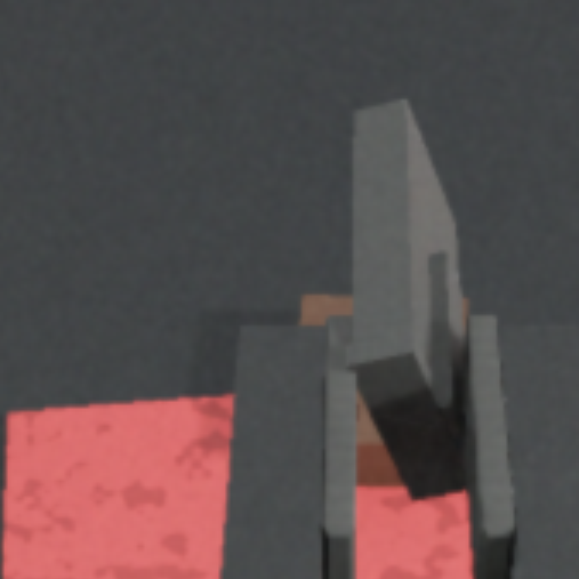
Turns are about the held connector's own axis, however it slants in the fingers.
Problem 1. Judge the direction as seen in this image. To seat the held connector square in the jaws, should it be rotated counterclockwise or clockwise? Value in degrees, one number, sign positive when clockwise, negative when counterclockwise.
18

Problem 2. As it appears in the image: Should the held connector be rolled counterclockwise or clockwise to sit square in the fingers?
Clockwise

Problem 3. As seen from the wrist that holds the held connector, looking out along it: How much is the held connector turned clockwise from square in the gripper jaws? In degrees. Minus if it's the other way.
-18
